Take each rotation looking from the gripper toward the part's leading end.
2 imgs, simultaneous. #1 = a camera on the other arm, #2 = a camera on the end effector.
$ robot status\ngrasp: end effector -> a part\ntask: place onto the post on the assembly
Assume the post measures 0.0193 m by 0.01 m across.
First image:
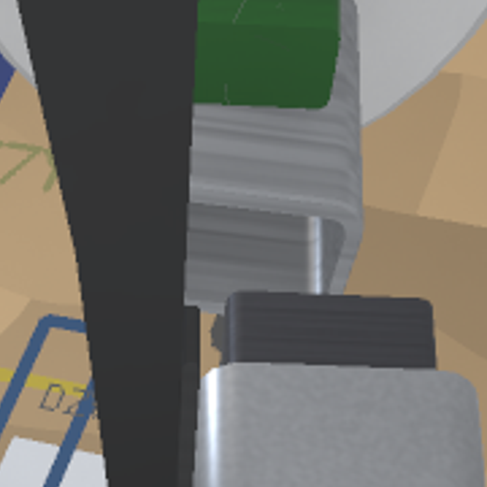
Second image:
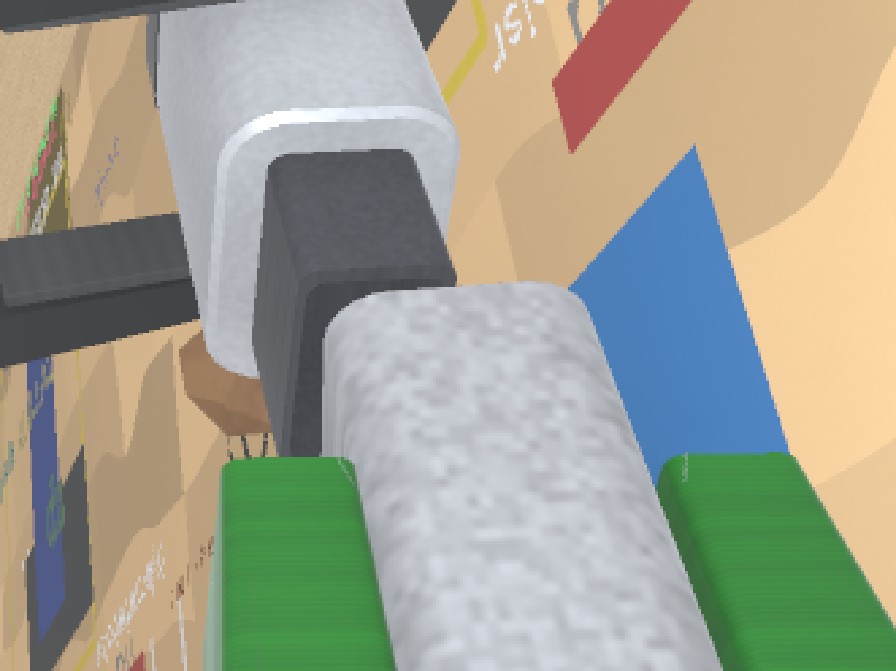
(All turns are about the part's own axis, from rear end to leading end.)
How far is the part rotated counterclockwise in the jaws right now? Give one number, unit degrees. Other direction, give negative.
5

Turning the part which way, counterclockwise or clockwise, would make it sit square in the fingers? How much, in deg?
clockwise, 5°
